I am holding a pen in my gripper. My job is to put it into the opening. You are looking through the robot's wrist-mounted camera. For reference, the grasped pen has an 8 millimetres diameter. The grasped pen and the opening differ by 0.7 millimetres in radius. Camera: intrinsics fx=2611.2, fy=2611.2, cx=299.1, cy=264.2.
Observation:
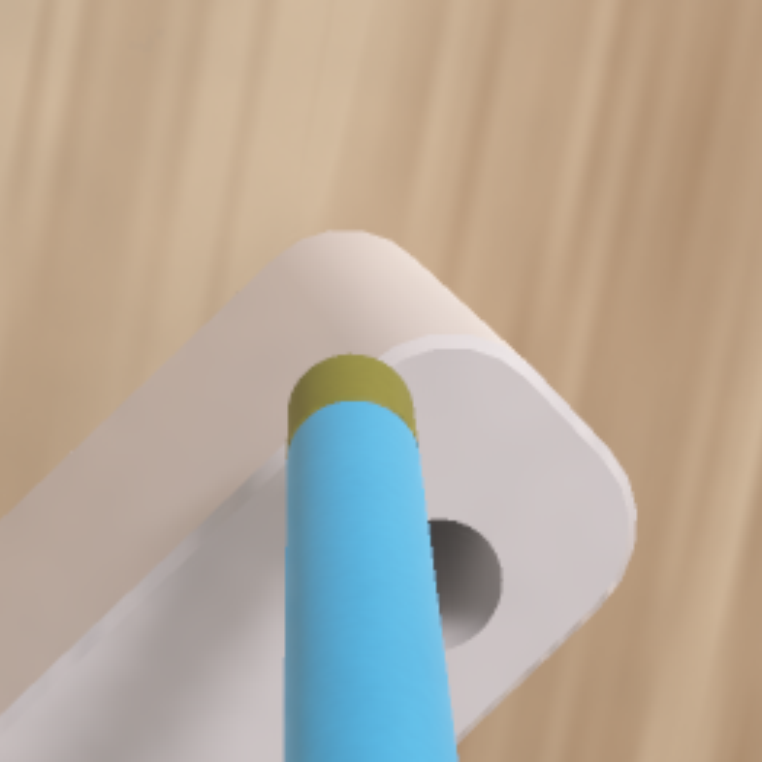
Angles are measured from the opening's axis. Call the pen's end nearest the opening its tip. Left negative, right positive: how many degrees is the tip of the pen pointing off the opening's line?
10°

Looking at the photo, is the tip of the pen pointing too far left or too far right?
It's pointing too far right.

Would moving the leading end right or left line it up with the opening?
Right

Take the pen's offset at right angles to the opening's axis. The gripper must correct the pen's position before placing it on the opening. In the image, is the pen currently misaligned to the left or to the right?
To the left

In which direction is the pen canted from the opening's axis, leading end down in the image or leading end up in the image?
Up

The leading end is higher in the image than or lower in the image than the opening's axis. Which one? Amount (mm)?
Higher, 14 mm

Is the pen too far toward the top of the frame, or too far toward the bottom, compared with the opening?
Too far toward the top

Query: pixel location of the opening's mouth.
(435, 585)

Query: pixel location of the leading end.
(350, 408)

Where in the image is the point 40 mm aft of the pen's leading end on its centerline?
(365, 683)

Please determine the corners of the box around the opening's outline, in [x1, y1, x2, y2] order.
[367, 519, 502, 651]

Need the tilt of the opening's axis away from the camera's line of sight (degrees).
23°

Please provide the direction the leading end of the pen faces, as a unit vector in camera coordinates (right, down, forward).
[0.00, -0.28, 0.96]

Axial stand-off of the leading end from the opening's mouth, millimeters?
6 mm

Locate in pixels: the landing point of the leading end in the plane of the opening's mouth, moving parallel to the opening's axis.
(333, 386)

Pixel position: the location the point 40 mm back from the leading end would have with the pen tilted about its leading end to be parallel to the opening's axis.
(509, 619)
